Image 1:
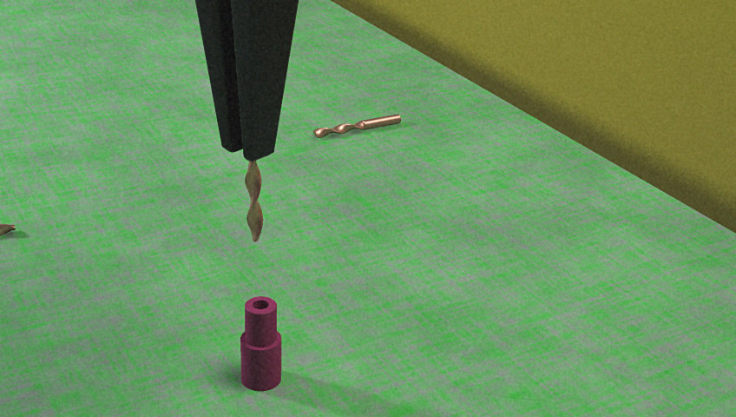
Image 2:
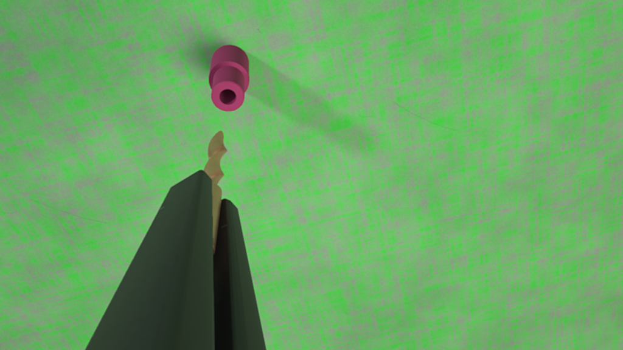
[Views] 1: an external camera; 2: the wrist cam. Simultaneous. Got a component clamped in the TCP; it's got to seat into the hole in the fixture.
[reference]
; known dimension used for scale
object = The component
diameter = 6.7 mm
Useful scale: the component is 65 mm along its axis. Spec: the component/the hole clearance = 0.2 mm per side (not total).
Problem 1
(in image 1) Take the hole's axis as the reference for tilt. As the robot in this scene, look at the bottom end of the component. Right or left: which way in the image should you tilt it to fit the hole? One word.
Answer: left

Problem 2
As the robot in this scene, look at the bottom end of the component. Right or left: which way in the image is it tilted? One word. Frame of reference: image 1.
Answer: right

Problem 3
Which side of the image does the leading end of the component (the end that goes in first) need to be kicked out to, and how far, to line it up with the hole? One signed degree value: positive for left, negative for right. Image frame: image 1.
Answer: 1.8°

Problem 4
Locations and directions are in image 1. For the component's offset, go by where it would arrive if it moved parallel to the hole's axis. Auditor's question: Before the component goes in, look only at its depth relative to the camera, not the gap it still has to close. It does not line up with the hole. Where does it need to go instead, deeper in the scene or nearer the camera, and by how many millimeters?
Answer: Deeper in the scene, 1.7 mm

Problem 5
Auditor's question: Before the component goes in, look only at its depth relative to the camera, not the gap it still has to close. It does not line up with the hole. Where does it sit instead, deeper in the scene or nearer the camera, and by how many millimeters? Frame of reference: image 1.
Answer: Nearer the camera, 1.7 mm

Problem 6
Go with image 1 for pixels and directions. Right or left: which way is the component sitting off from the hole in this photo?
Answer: left

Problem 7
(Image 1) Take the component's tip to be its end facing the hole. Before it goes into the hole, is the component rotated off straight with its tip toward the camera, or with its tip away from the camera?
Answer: It's rotated with its tip toward the camera.

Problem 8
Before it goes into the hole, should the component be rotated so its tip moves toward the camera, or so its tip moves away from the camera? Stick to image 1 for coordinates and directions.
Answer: It should be rotated so its tip moves away from the camera.

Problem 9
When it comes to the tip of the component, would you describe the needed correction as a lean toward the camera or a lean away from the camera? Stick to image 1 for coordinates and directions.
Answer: Away
